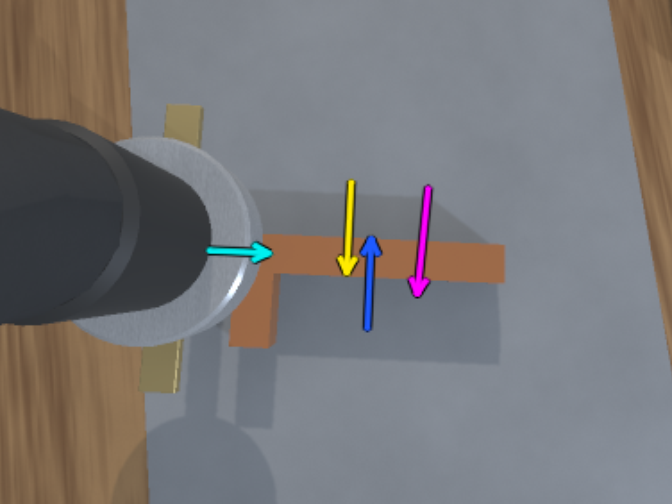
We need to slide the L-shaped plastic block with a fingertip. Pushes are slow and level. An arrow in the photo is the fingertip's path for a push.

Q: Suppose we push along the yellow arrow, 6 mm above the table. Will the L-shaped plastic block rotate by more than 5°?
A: No.
